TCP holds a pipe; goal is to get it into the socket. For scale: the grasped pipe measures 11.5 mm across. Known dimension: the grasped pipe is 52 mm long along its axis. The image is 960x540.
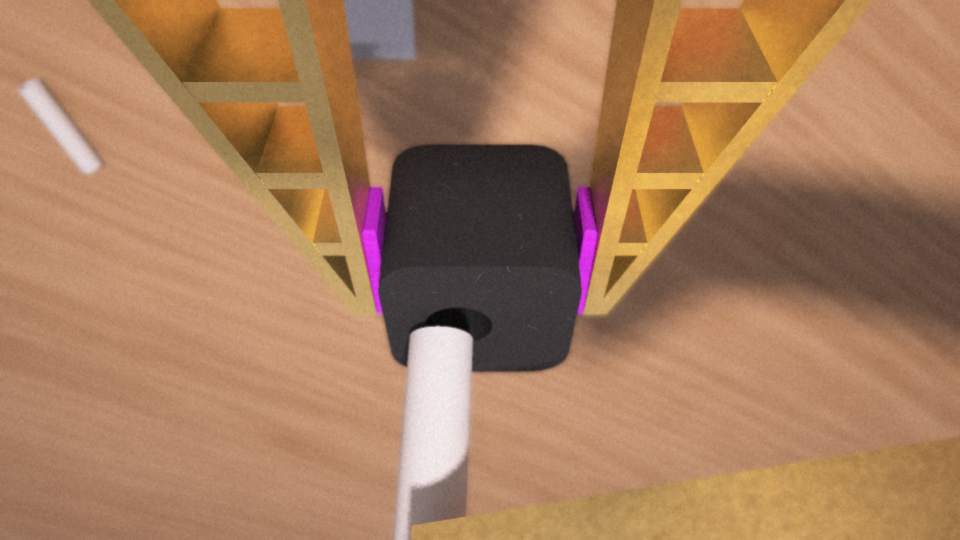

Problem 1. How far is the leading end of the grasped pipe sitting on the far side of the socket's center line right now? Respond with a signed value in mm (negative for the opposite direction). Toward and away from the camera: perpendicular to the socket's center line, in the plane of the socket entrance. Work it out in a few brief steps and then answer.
Tip at [441, 338], socket at [458, 326]
Gap along the axis ≈ 1.6 mm
Pushed straight in, it lands at [441, 331]
Its miss has a component of 5.3 px to the far side
Scale that way ≈ 2.91 px/mm
Offset = 5.3 / 2.91 = 1.8 mm
So: 1.8
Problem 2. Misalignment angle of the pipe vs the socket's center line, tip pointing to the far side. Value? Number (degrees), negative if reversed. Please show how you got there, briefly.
If it were straight, the pipe would be seen about 59° from end-on
It's seen about 69° from end-on
Its rear end leans 69 - 59 = 10° to the far side, so its tip points to the near side
So: -10
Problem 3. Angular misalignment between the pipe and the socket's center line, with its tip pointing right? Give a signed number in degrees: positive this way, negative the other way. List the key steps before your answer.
Tip at [441, 338]
30 mm back along its center line: [431, 512]
If it were straight, that would be at [434, 505]
The difference has a component of 3.7 px left
At about 6.33 px/mm, that's 3.7 / 6.33 = 0.6 mm
Its rear end leans asin(0.6 / 30) = 1° that way, so its tip points right
So: 1
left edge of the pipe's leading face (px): [409, 337]
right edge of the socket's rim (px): [492, 327]
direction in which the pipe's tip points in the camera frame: [0.03, -0.89, 0.45]
